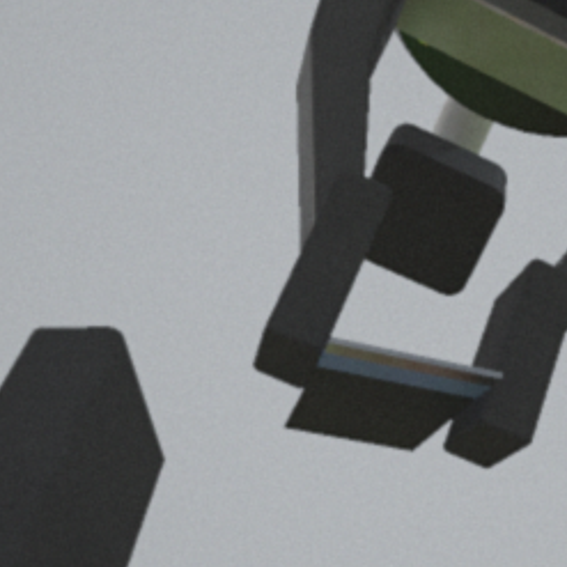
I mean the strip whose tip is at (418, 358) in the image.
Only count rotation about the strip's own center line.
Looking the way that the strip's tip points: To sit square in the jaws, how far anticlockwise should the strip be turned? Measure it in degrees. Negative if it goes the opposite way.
13
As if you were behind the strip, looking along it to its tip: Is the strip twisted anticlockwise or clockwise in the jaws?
Clockwise
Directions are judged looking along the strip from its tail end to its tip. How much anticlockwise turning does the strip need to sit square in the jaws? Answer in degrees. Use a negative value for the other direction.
13
